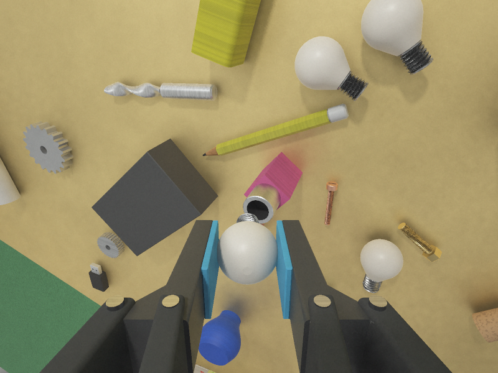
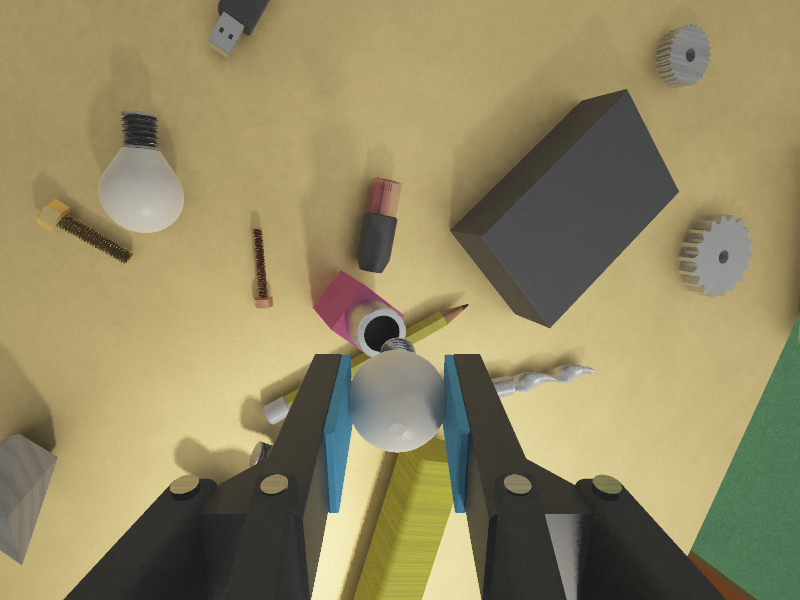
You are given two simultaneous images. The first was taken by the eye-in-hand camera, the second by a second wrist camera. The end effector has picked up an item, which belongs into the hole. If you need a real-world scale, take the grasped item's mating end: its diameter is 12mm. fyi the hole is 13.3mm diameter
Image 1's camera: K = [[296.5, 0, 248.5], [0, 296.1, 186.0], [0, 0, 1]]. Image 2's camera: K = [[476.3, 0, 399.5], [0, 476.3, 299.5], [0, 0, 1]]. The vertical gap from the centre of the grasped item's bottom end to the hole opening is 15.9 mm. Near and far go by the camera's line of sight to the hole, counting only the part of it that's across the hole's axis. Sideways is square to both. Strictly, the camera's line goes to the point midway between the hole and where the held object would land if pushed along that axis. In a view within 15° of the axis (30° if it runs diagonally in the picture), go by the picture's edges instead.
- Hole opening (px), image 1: (257, 210)
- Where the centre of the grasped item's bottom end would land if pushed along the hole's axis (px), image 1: (257, 207)
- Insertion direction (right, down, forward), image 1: [0.35, -0.45, 0.82]
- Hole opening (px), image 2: (382, 333)
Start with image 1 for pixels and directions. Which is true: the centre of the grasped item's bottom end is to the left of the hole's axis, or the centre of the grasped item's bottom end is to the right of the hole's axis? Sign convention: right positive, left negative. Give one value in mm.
-1.0
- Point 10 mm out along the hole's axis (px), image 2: (391, 341)
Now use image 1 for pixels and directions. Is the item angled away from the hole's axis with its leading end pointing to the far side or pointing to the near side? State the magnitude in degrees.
Far side, 17°
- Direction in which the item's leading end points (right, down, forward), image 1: [0.00, -0.35, 0.94]
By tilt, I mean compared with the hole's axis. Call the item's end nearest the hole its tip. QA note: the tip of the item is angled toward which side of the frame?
Left
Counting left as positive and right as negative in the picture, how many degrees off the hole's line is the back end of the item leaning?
-14°
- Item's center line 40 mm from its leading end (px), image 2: (397, 427)
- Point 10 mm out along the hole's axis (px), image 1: (251, 219)
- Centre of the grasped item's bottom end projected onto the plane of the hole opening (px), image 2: (382, 339)
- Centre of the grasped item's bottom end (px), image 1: (247, 222)
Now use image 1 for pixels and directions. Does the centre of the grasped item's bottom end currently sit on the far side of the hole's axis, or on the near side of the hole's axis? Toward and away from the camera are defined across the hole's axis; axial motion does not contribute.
Near side
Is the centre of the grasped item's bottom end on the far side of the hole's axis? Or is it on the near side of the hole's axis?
Near side
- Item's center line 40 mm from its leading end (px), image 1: (247, 269)
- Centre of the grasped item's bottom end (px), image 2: (397, 353)
